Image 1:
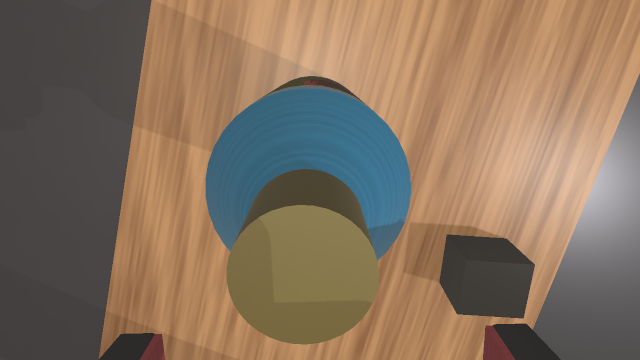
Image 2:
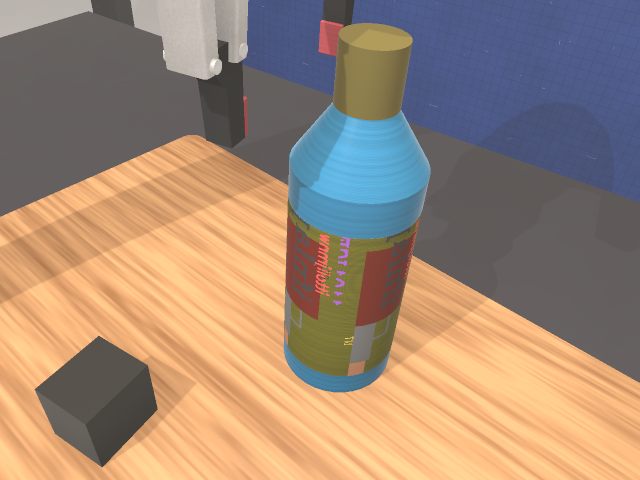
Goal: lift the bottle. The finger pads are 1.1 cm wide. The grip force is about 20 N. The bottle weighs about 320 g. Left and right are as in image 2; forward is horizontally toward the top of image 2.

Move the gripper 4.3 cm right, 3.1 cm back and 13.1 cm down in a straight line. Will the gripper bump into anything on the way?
Yes
